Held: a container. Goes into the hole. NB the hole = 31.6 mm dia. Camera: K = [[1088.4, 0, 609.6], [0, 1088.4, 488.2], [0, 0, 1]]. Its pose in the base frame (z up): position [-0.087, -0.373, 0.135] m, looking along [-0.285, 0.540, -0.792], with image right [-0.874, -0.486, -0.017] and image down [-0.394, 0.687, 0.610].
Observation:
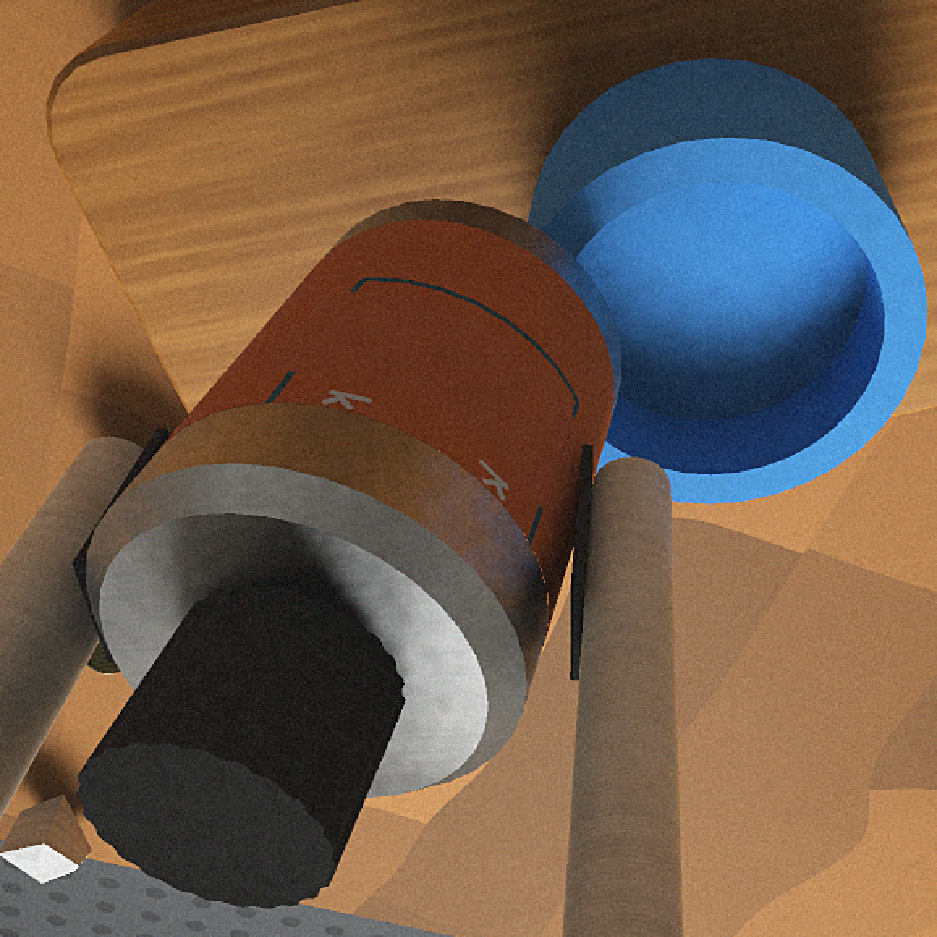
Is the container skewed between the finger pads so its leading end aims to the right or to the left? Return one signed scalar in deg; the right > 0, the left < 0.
8
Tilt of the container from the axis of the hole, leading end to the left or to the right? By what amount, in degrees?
Right, 9 degrees
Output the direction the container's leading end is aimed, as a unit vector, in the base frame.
[-0.13, -0.07, -0.99]
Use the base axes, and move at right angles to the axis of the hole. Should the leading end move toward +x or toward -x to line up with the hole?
-x
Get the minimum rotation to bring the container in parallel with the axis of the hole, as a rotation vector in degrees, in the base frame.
[4, -8, 0]
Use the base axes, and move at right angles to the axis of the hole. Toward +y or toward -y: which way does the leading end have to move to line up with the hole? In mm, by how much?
-y, 10.4 mm
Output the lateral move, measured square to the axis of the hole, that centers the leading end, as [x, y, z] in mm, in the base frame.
[-20.7, -10.4, 0.0]
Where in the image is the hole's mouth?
(716, 341)
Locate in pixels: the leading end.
(470, 341)
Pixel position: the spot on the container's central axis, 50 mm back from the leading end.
(238, 771)
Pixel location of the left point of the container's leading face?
(340, 323)
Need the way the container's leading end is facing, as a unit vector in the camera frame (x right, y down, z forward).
[0.17, -0.60, 0.78]
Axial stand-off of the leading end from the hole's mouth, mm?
2.0 mm
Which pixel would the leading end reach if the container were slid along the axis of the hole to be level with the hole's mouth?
(472, 330)
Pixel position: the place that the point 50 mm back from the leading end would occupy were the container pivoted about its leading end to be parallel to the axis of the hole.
(366, 781)
